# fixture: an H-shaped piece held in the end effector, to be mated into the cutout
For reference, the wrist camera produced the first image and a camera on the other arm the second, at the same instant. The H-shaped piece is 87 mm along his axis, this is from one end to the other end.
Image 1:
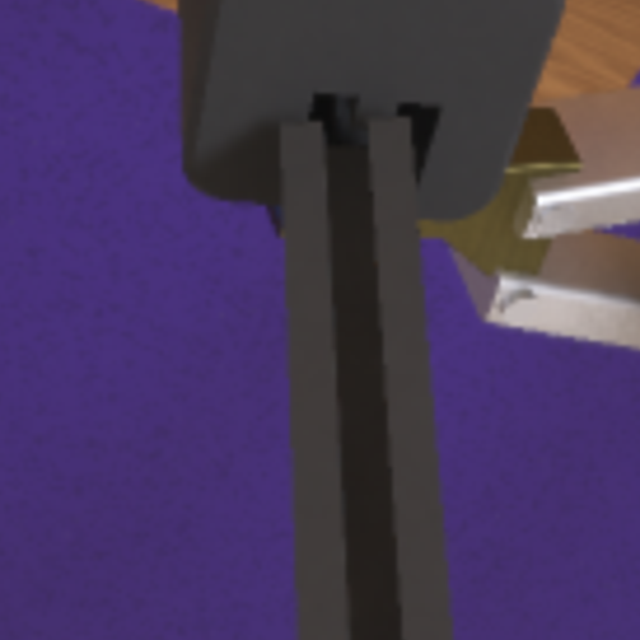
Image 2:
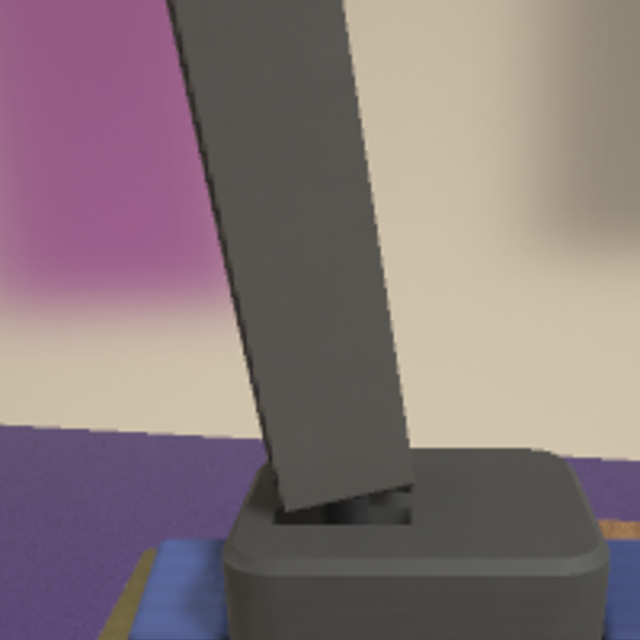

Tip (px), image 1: [347, 157]
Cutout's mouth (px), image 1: [366, 147]
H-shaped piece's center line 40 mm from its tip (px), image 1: [370, 547]
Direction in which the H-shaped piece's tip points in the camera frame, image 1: [-0.10, -0.85, 0.52]
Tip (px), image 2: [340, 482]
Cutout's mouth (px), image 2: [345, 499]
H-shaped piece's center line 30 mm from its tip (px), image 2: [272, 118]
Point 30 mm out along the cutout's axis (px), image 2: [332, 130]
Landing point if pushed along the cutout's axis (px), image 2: [340, 493]
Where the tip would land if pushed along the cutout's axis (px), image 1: [346, 149]
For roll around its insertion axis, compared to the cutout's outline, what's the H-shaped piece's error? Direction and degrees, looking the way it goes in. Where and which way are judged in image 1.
Counterclockwise 14°
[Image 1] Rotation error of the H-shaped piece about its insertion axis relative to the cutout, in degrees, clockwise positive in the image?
-14
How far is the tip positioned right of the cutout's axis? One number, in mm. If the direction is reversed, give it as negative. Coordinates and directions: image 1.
-1.8
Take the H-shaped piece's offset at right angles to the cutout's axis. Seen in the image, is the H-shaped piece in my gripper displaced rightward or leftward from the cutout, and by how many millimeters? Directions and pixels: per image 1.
Leftward, 1.8 mm
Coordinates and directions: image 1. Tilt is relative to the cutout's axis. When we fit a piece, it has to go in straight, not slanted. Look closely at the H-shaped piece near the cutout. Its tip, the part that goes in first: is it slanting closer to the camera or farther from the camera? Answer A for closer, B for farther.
A
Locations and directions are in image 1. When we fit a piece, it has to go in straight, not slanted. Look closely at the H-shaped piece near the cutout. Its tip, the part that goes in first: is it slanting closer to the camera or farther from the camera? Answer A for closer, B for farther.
A
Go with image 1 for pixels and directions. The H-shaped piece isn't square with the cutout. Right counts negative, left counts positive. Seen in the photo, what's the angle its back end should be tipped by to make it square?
-2°
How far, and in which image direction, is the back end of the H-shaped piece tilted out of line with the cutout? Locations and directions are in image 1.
2° to the left
